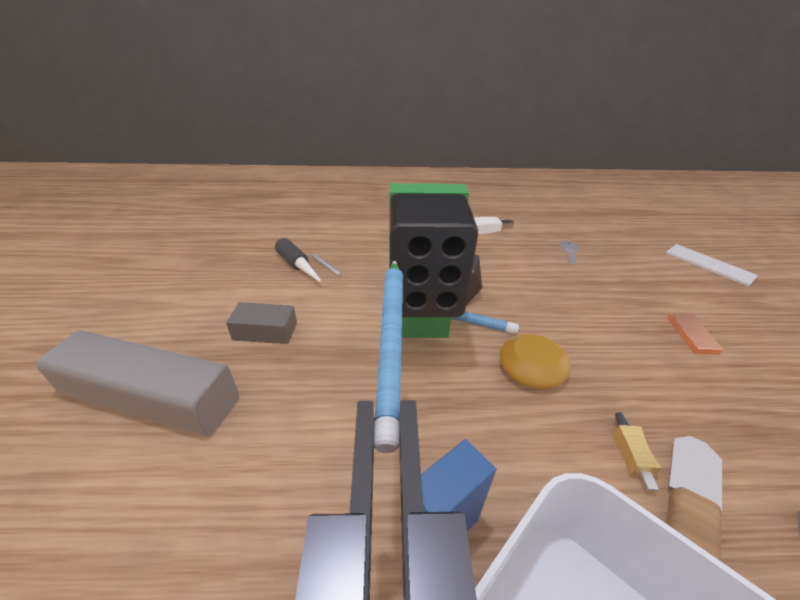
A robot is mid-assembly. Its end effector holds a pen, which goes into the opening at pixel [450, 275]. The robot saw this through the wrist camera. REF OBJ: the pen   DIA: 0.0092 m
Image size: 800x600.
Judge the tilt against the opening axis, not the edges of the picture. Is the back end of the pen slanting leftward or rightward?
It slants leftward.

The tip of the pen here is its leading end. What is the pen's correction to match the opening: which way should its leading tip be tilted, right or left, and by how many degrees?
Left, 3 degrees

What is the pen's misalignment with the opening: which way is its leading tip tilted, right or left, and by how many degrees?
Right, 3 degrees

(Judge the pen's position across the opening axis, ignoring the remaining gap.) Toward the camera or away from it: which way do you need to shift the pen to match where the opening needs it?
Away

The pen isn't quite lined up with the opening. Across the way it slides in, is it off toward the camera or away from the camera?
toward

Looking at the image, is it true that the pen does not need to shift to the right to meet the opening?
No

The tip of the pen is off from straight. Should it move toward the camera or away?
away
